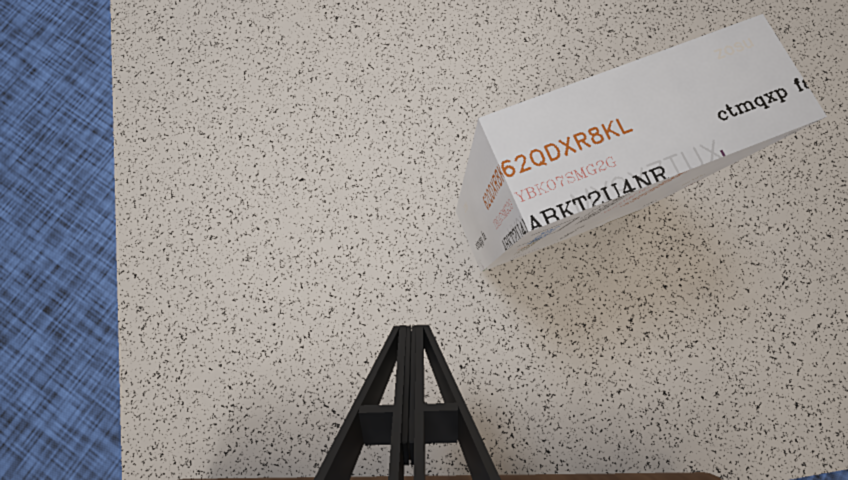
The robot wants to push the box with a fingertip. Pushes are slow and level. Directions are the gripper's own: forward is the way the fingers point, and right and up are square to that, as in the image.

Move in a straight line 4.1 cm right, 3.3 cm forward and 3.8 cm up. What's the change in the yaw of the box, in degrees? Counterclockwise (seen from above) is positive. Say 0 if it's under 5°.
-9

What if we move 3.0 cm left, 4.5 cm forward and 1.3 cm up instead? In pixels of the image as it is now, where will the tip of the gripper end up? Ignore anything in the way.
[330, 222]

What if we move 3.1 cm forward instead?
[413, 270]

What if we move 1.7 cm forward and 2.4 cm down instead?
[416, 352]
